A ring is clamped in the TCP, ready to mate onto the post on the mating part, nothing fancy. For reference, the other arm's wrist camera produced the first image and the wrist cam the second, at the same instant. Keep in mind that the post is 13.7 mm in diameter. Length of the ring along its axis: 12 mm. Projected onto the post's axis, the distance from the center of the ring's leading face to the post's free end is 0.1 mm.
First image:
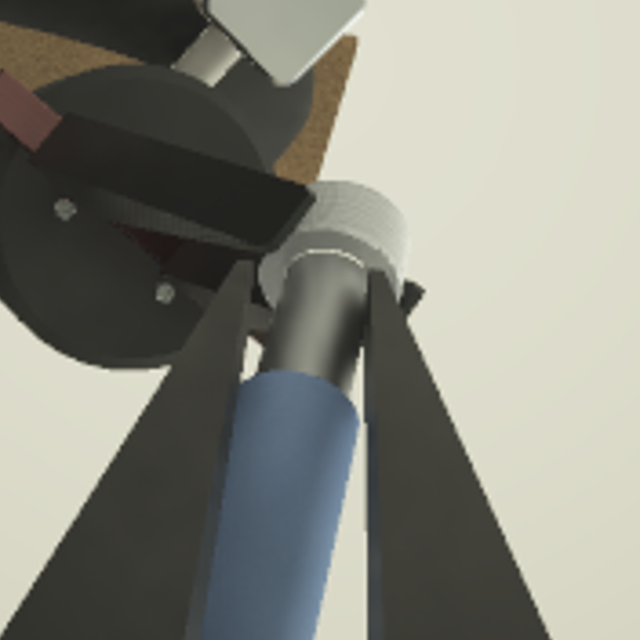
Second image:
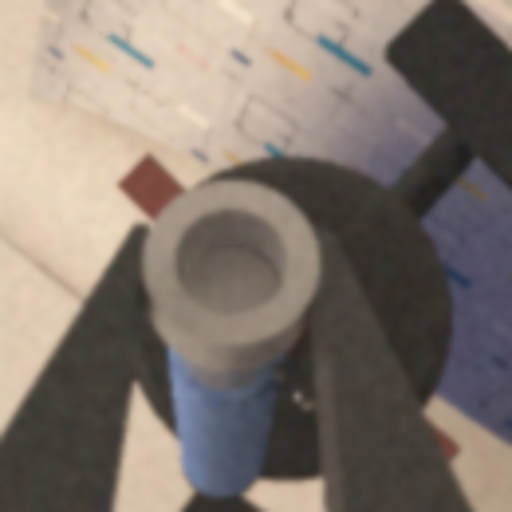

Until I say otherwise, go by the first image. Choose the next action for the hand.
It's lined up and straight, so guide it straight on.

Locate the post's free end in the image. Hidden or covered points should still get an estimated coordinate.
x=328, y=285

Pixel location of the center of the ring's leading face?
x=328, y=284

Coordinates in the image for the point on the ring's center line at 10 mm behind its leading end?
x=339, y=244

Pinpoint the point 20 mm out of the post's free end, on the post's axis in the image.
x=348, y=207

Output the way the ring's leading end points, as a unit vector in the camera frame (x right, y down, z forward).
[-0.19, 0.50, -0.84]

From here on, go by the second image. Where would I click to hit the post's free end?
x=229, y=292

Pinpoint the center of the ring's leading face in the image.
x=229, y=292

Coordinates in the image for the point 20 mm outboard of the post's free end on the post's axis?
x=232, y=239

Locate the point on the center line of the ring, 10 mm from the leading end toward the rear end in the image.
x=230, y=267

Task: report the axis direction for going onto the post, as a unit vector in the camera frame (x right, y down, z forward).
[-0.02, 0.53, 0.85]

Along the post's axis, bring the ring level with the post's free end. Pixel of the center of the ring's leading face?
x=229, y=292

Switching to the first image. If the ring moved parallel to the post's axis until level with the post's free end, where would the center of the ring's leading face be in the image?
x=328, y=285
